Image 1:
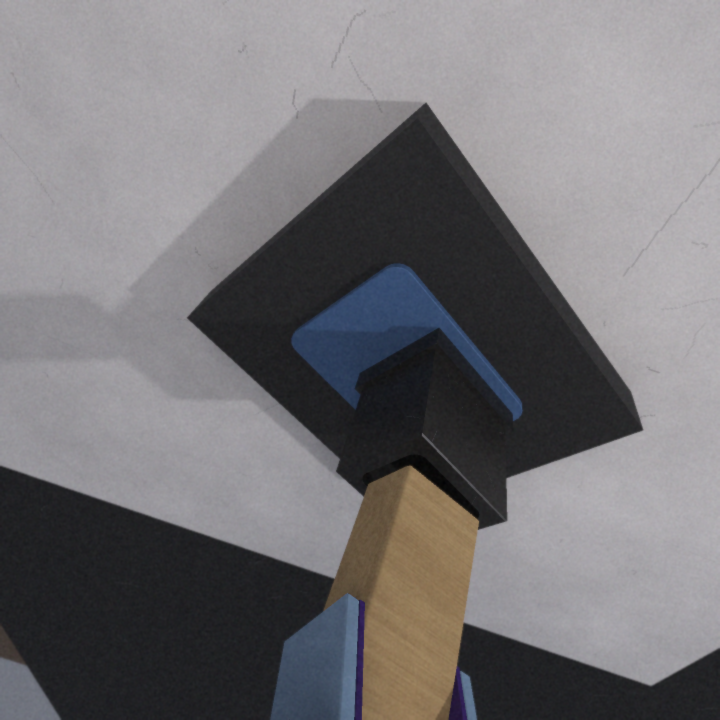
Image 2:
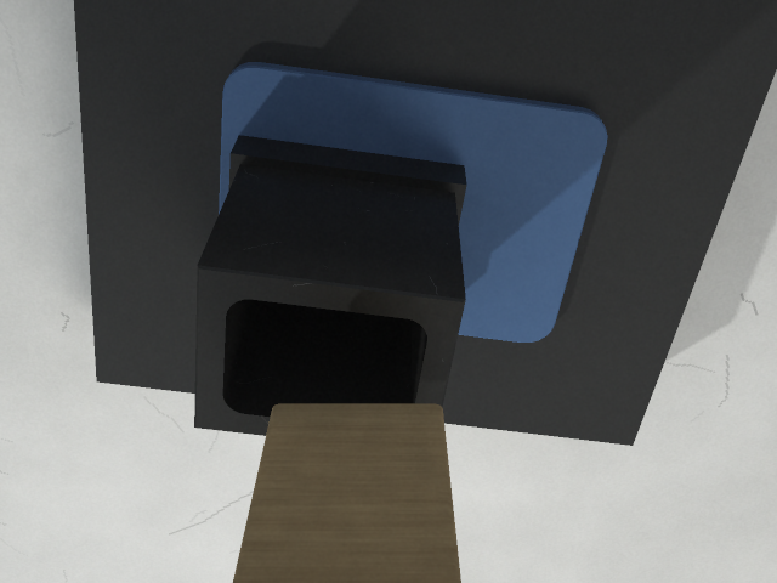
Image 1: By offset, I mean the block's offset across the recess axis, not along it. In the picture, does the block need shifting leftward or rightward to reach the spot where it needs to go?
It needs shifting leftward.

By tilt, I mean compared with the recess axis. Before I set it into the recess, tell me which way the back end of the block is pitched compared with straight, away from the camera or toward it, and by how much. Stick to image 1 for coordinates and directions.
Away from the camera by 4°

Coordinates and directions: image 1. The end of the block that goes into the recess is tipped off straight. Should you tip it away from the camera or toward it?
away

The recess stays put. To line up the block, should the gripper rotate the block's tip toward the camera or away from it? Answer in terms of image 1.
Rotate the tip 4° away from the camera.

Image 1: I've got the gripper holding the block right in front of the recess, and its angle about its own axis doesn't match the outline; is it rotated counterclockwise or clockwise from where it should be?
It's rotated 8° counterclockwise from where it should be.

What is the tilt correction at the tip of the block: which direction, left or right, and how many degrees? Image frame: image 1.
Left, 5°

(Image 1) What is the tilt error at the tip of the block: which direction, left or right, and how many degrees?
Right, 5°

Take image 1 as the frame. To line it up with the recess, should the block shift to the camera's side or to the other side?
the other side
